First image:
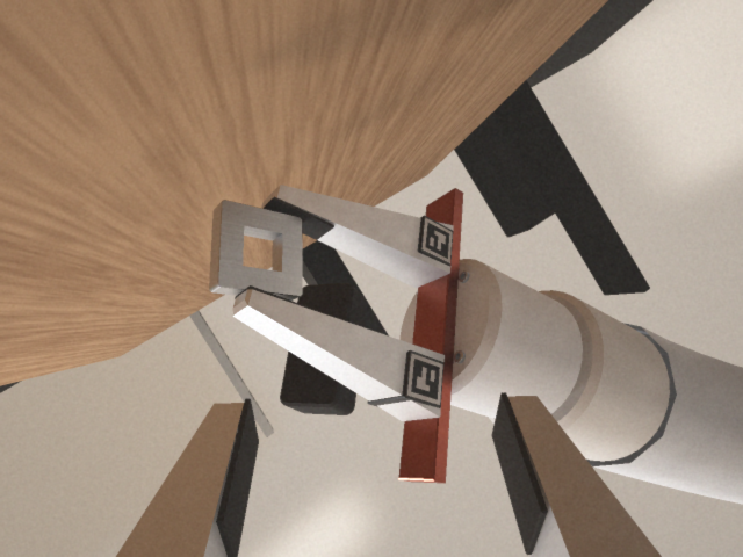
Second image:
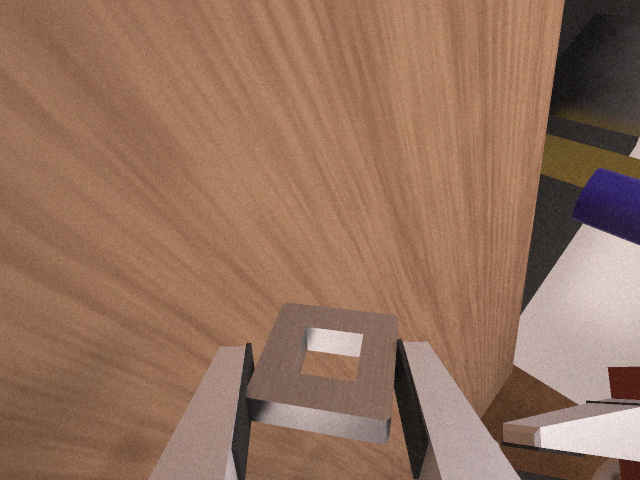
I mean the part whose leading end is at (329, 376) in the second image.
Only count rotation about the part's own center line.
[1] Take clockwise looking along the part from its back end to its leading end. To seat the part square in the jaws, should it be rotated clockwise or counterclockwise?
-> Counterclockwise
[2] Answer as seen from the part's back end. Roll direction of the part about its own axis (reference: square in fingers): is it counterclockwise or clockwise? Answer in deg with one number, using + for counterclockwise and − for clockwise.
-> -14
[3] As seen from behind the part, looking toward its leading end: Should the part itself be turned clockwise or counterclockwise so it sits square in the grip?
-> Counterclockwise
